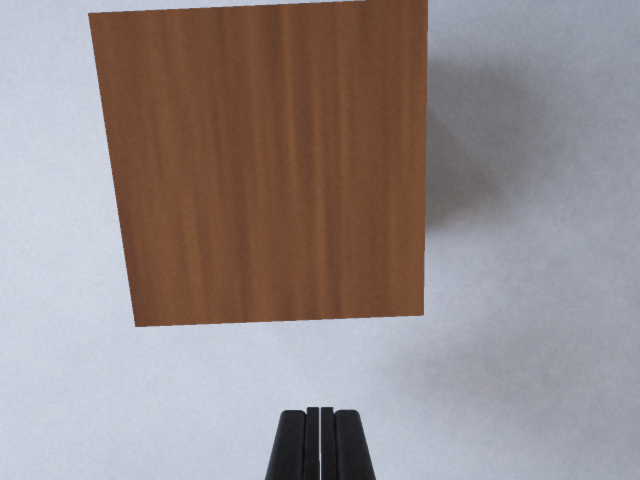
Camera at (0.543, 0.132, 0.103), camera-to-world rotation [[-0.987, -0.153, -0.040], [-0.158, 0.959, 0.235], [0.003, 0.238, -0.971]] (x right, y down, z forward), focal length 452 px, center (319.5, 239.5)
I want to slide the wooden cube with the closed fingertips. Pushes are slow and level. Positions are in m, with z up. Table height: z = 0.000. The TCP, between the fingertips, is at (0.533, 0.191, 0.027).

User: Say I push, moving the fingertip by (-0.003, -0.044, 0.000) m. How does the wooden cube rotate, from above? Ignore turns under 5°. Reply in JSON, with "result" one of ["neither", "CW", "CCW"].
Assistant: {"result": "CCW"}

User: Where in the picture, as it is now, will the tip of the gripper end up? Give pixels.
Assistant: (378, 232)

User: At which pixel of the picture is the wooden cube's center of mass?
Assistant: (281, 164)

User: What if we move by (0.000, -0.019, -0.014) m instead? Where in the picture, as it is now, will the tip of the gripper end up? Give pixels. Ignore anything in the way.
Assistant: (334, 326)
